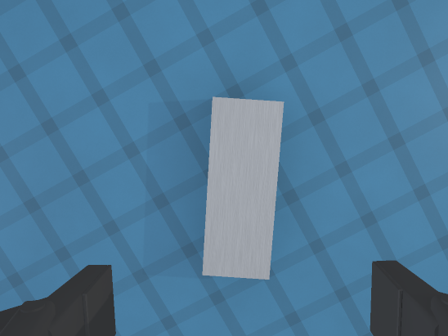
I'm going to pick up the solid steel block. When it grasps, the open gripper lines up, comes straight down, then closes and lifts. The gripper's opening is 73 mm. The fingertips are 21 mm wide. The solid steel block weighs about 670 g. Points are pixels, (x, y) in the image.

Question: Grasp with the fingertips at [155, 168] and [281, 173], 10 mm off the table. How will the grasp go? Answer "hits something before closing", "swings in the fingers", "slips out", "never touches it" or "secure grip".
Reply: secure grip
